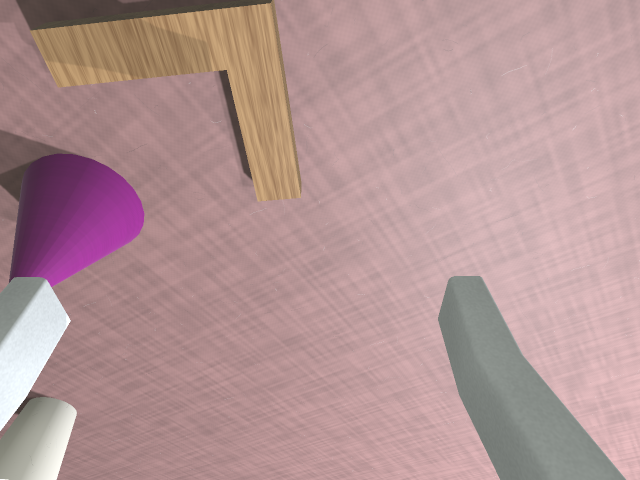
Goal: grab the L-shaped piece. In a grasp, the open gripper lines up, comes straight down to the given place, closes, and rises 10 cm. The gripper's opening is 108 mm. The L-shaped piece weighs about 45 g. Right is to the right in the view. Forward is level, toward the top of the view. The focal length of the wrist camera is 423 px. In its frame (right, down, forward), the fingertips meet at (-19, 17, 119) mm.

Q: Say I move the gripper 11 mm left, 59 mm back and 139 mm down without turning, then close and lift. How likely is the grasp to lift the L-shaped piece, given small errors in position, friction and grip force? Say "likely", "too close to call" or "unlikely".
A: too close to call

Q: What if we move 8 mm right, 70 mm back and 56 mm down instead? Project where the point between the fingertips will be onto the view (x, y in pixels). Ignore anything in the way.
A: (297, 312)

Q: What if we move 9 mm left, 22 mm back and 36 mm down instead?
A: (246, 269)

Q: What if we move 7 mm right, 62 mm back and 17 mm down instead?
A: (288, 371)

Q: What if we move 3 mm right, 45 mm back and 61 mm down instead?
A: (283, 267)
